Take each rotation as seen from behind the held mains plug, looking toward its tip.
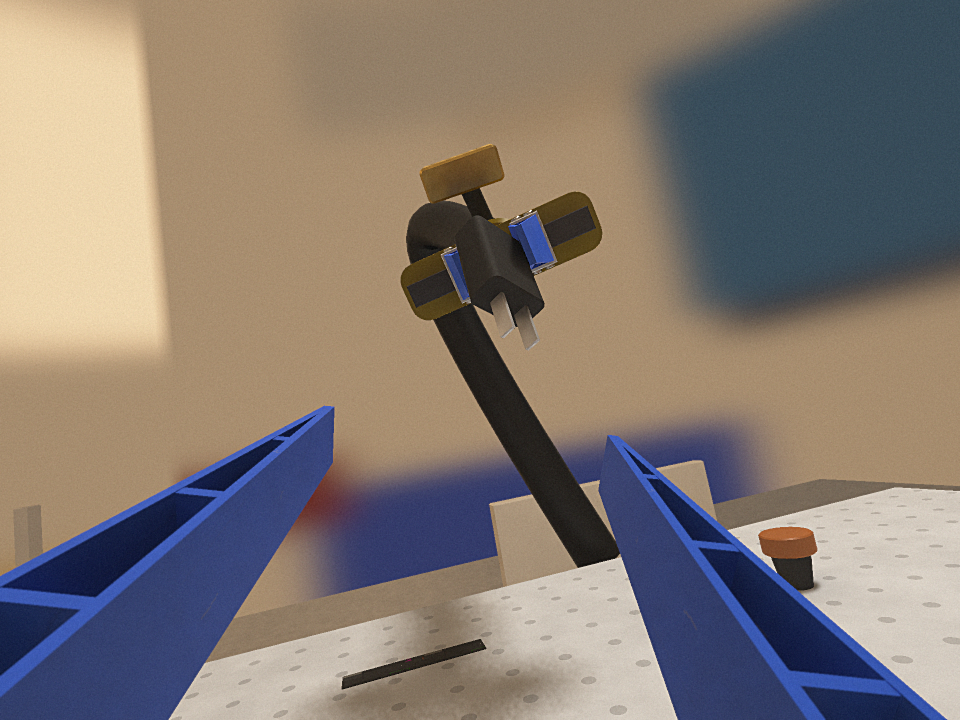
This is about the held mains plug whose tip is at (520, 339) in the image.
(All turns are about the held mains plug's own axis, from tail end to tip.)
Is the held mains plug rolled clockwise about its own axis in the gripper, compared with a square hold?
yes
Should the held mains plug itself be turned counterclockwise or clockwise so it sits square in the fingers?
counterclockwise
